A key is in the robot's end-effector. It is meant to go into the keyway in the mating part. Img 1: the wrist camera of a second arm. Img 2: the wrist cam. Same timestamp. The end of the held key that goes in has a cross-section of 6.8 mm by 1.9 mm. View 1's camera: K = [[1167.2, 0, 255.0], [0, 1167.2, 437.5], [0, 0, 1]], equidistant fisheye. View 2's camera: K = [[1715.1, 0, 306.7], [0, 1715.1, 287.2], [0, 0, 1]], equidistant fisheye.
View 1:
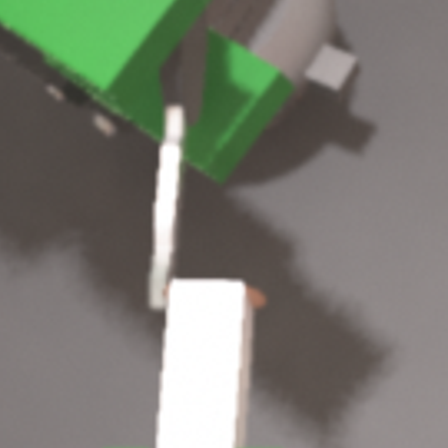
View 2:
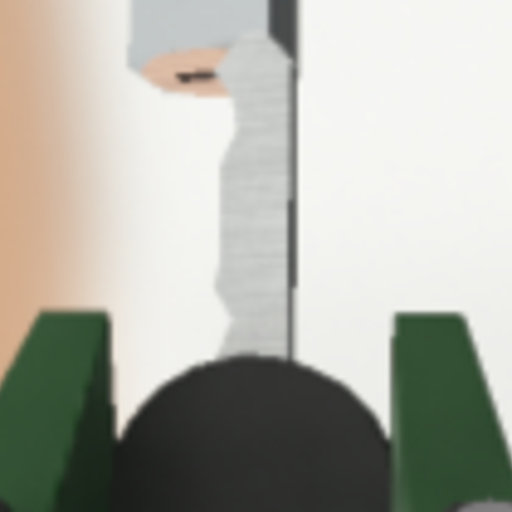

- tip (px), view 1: (159, 308)
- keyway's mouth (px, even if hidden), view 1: (214, 297)
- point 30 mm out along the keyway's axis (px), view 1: (231, 77)
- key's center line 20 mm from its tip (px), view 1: (172, 165)
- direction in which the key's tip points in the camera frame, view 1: [-0.06, 0.99, -0.14]
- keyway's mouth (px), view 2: (213, 74)
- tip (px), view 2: (256, 36)
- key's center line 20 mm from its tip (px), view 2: (252, 270)
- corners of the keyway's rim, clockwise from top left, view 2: (171, 74), (247, 65), (256, 73), (181, 82)
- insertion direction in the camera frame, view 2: [0.01, -0.98, 0.21]
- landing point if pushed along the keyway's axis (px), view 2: (257, 34)
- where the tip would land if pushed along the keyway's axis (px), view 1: (159, 309)
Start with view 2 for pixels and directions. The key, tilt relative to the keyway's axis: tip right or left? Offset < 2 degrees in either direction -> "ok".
ok
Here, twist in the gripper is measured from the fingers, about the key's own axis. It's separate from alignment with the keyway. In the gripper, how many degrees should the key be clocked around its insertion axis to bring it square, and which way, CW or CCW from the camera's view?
19.0° CW
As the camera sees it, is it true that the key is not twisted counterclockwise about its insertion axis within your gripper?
No
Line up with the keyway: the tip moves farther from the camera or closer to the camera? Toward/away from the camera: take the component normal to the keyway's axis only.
farther
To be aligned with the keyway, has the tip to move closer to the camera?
no
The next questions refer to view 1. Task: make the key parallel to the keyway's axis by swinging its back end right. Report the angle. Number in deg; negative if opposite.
-0.1
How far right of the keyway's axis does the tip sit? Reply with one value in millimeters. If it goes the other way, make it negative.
-6.7
